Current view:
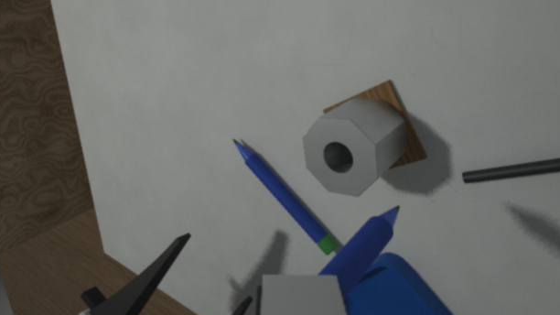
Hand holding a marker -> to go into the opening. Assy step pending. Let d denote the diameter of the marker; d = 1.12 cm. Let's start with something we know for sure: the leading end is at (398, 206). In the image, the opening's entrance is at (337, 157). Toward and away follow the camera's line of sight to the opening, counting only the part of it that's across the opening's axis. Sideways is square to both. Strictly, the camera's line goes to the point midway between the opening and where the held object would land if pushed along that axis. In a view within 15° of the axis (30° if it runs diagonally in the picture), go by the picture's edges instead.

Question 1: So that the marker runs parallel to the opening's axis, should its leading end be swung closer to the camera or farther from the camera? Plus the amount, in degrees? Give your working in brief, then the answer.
Leading end at (398, 206)
50 mm back along its center line: (345, 270)
If it were straight, that would be at (345, 272)
The difference has a component of 1.3 px closer to the camera
At about 2.03 px/mm, that's 1.3 / 2.03 = 0.6 mm
Its tail end leans asin(0.6 / 50) = 1° that way, so its leading end points farther from the camera
Answer: closer, 1°

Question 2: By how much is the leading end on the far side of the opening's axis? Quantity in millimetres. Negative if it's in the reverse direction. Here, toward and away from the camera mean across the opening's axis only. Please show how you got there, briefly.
Leading end at (398, 206), opening at (337, 157)
Gap along the axis ≈ 15.1 mm
Pushed straight in, it lands at (410, 191)
Its miss has a component of 27.8 px closer to the camera
Scale that way ≈ 1.68 px/mm
Offset = 27.8 / 1.68 = 16.5 mm
Answer: -16.5

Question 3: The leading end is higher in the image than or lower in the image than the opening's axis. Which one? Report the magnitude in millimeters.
lower, 35.2 mm
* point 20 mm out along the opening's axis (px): (317, 172)
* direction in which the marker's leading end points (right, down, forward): [0.61, -0.26, 0.75]
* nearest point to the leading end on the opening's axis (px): (323, 168)
